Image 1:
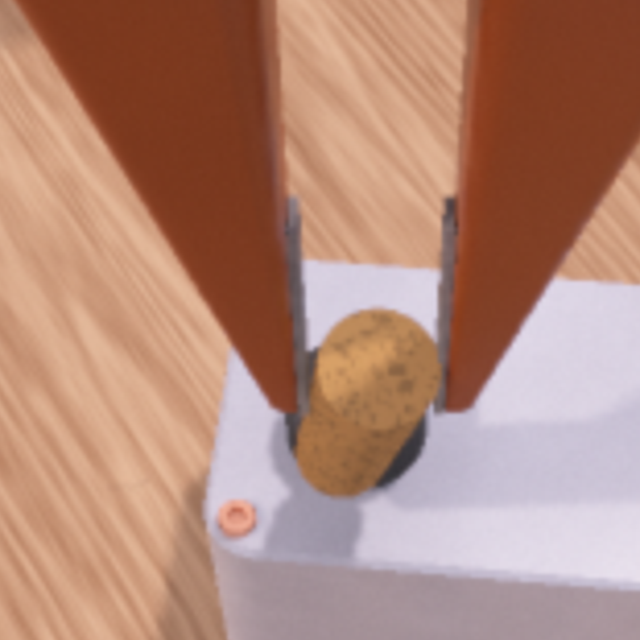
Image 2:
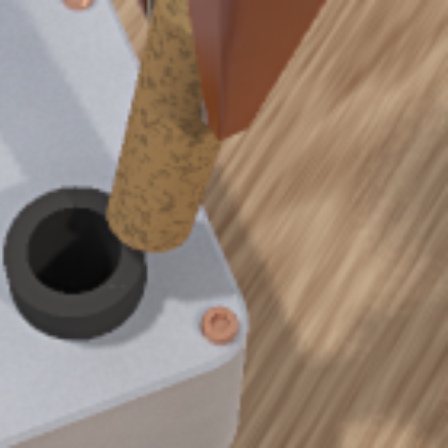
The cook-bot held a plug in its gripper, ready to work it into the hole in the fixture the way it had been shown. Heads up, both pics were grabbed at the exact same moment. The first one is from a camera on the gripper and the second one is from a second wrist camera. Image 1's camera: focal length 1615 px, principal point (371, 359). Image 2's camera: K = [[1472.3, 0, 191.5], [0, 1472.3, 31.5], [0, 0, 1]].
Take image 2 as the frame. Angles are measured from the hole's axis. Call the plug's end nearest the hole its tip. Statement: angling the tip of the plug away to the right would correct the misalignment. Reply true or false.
true
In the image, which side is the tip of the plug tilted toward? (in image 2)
Left
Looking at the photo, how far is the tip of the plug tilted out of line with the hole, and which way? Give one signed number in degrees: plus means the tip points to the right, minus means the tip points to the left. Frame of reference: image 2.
-13°
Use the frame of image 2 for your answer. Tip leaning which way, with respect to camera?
Toward the camera.
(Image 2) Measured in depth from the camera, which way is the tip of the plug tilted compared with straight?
Toward the camera
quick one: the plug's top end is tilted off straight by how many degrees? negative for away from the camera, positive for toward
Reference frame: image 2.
-12°
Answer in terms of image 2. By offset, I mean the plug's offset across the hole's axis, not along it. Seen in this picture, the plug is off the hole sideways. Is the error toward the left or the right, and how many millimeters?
Toward the right, 11.8 mm
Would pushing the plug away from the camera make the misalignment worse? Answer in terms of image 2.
Yes
